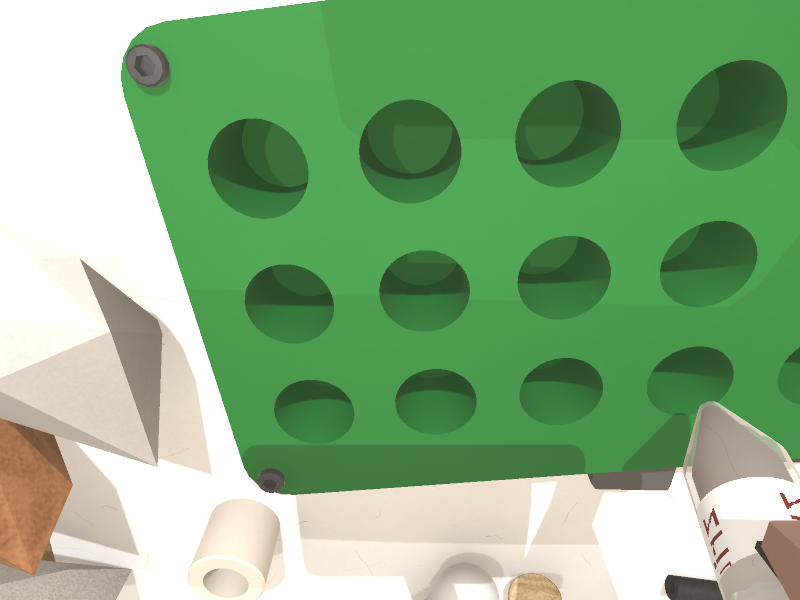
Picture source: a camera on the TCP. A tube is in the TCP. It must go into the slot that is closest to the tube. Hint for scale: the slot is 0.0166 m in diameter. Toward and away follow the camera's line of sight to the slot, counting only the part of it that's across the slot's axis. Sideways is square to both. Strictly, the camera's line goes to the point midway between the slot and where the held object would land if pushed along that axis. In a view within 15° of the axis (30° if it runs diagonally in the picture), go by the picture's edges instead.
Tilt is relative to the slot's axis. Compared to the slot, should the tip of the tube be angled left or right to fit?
Left.

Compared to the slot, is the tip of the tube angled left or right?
Right.

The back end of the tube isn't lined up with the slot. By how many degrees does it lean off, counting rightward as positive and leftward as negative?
-10°
